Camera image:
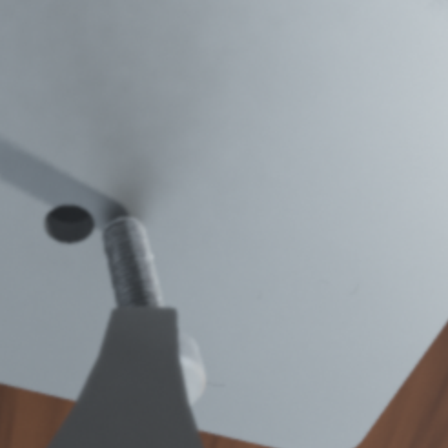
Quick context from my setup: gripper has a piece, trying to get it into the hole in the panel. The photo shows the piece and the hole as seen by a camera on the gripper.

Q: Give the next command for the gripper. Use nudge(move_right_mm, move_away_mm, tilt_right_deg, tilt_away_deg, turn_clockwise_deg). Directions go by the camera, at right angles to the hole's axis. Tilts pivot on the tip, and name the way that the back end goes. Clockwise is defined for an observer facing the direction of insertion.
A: nudge(-7.4, 0.2, -9, -2, 0)
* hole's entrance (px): (69, 224)
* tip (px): (123, 232)
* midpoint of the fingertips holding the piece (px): (148, 364)
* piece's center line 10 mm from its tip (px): (135, 283)
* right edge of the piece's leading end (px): (144, 230)
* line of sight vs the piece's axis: 43 degrees
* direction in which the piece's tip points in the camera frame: [-0.22, -0.62, 0.75]
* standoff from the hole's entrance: 1.7 mm
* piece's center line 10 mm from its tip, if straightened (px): (123, 281)
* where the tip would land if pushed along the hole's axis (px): (123, 224)
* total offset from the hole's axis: 7.4 mm
